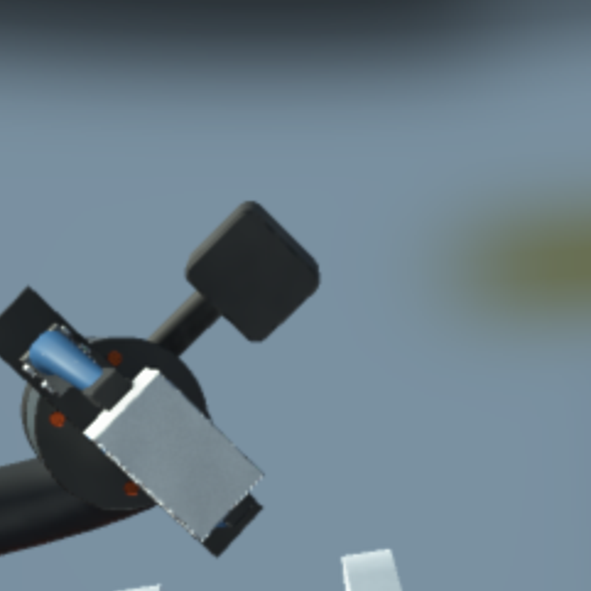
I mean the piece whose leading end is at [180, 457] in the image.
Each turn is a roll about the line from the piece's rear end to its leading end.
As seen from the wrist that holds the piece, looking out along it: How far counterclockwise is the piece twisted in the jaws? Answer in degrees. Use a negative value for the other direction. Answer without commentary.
0.5
